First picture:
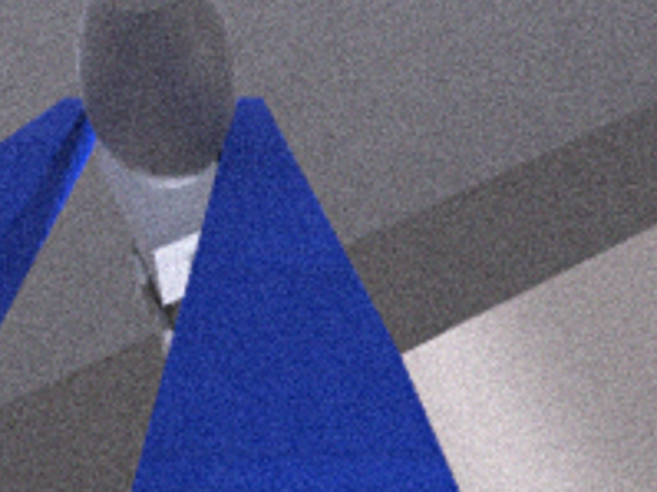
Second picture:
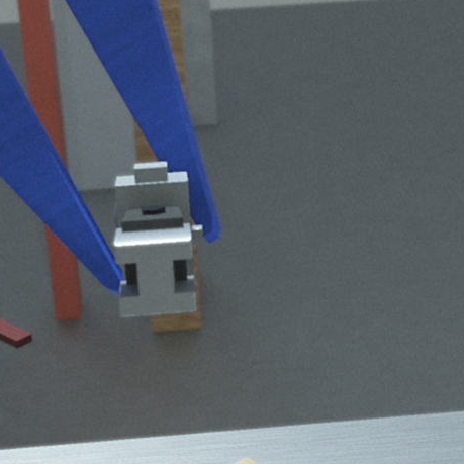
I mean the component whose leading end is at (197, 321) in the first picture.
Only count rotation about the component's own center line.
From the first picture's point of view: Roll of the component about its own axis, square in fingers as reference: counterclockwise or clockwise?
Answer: Counterclockwise
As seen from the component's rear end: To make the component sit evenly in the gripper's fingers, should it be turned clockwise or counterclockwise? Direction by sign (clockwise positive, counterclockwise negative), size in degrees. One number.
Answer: 28
